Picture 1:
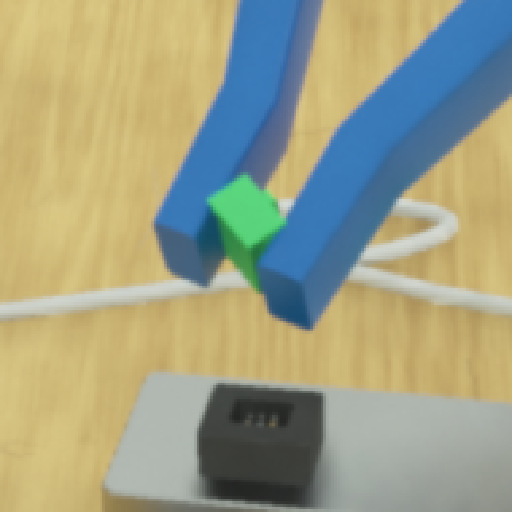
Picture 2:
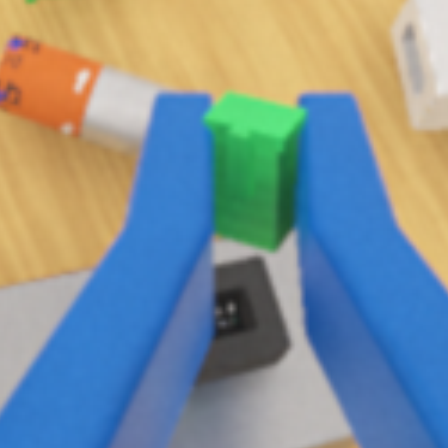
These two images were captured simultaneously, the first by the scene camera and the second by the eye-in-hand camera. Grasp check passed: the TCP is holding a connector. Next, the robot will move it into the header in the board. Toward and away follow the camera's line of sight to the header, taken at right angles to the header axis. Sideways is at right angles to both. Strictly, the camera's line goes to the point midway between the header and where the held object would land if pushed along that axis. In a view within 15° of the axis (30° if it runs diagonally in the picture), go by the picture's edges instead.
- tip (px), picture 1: (258, 264)
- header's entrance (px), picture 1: (261, 412)
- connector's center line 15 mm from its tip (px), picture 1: (248, 218)
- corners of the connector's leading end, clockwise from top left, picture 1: (225, 256), (258, 233), (293, 273), (258, 296)
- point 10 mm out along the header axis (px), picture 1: (259, 360)
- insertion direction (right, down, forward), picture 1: [0.08, 0.88, 0.48]
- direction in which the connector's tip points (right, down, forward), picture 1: [0.21, 0.49, 0.85]
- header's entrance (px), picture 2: (222, 314)
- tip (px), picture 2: (254, 231)
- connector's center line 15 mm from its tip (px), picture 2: (255, 131)
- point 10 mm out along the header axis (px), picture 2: (235, 292)
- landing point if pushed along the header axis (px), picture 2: (215, 303)
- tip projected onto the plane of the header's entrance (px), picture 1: (262, 419)
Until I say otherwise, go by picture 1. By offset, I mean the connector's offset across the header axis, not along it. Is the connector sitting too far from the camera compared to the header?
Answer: No
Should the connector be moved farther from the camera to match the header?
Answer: Yes
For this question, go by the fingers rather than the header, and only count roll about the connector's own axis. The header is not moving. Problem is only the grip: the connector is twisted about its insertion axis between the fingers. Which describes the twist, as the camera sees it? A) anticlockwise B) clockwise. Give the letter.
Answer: B
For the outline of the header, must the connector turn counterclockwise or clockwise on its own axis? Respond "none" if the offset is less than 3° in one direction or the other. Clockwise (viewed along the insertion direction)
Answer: counterclockwise
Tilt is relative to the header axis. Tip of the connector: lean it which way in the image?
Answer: Left
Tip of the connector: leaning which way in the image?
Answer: Right
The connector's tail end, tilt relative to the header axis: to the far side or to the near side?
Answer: near side
